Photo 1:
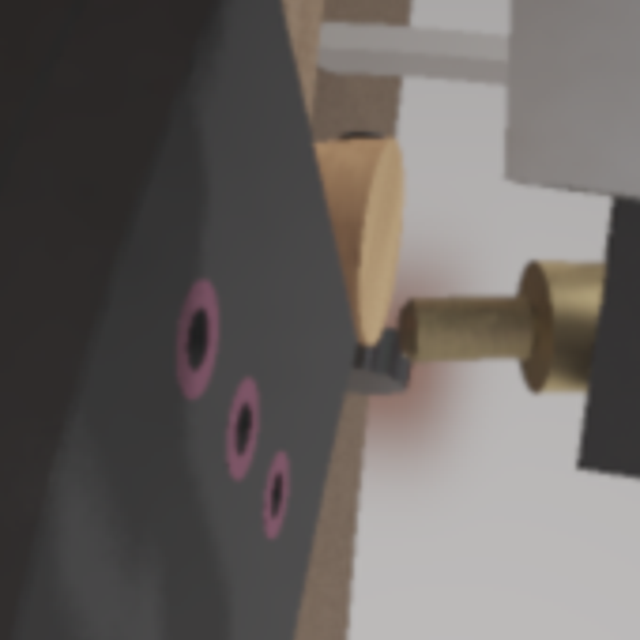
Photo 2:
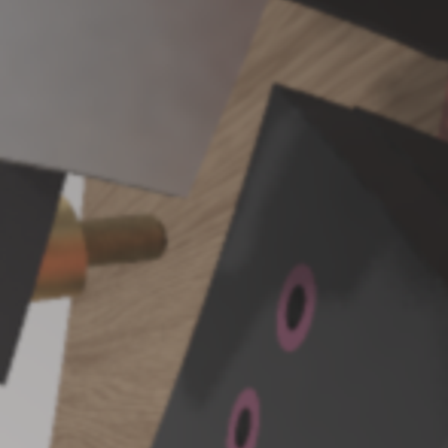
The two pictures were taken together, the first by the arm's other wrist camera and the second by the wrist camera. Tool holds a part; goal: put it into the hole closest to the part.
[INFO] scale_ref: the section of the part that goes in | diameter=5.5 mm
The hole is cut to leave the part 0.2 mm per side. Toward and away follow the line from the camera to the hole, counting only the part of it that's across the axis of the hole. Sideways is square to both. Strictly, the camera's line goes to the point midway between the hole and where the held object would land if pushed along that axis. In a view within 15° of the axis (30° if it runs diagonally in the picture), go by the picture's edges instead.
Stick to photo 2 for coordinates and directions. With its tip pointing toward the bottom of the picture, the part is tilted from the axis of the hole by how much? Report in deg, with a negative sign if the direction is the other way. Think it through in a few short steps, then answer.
Tip at [159, 236]
10 mm back along its center line: [76, 244]
If it were straight, that would be at [72, 218]
The difference has a component of 25.6 px toward the bottom of the picture
At about 8.72 px/mm, that's 25.6 / 8.72 = 2.9 mm
Its tail end leans asin(2.9 / 10) = 17° that way, so its tip points toward the top of the picture
So: -17
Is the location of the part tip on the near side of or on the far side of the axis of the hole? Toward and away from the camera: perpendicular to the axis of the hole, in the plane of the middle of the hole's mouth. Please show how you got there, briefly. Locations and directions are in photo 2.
Photo 2: tip at [159, 236], hole at [295, 307]
Photo 1: tip at [401, 330], hole at [198, 339]
Let g be the gap along the axis, d the offset away from photo 2's camera, and s the offset downward in photo 2
s ≈ -4.2 mm
In photo 2 it looks 16.3 mm out along the axis: 0.92 g + 0.38 d + 0.01 s = 16.3
In photo 1 it looks -2.2 mm across the axis (down is positive): 1.0 d + 0.06 s = -2.2
Solving: g = 18.6 mm, d = -1.9 mm
So: Near side
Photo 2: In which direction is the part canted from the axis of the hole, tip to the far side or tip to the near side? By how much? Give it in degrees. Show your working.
If it were straight, the part would be seen about 77° from end-on
It's seen about 66° from end-on
Its tail end leans 77 - 66 = 11° to the near side, so its tip points to the far side
So: Far side, 11°
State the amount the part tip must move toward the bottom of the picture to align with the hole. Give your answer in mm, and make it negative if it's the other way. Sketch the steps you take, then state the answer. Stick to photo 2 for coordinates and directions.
Tip at [159, 236], hole at [295, 307]
Gap along the axis ≈ 18.5 mm
Pushed straight in, it lands at [308, 275]
Its miss has a component of 34.6 px toward the top of the picture
Scale that way ≈ 8.18 px/mm
Offset = 34.6 / 8.18 = 4.2 mm
So: 4.2
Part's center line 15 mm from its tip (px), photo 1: [579, 327]
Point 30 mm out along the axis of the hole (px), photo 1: [541, 375]
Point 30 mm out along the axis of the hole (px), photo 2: [51, 251]
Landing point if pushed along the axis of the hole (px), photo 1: [184, 314]
